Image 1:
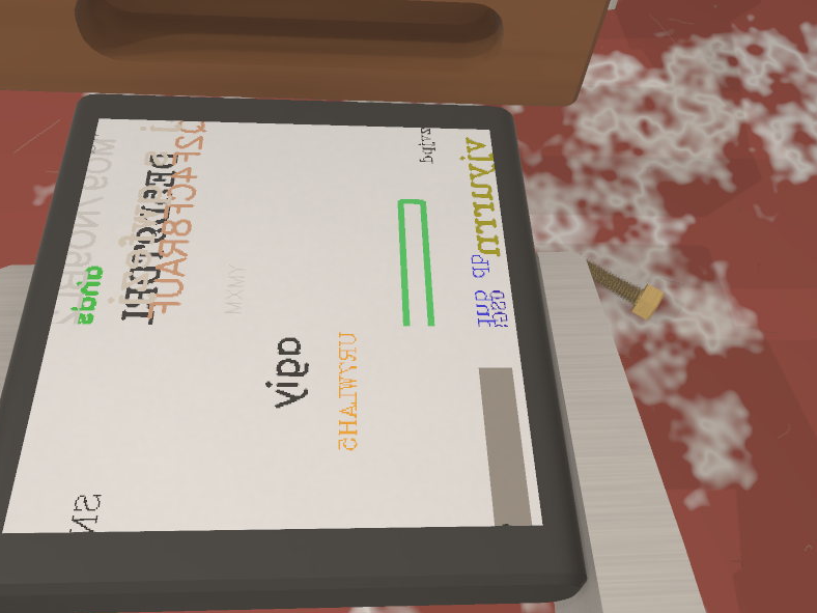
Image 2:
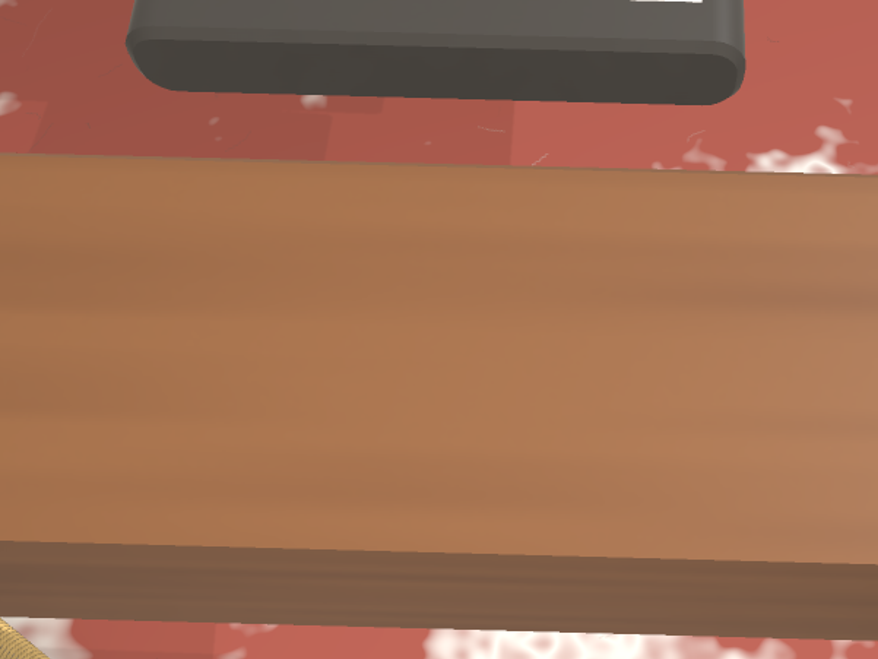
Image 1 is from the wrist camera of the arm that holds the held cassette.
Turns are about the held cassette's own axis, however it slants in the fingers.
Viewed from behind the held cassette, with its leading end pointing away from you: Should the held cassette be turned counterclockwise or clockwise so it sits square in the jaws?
counterclockwise
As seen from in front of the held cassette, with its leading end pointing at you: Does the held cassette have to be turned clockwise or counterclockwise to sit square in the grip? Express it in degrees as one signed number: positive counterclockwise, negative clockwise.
-4
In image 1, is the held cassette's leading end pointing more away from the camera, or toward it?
away
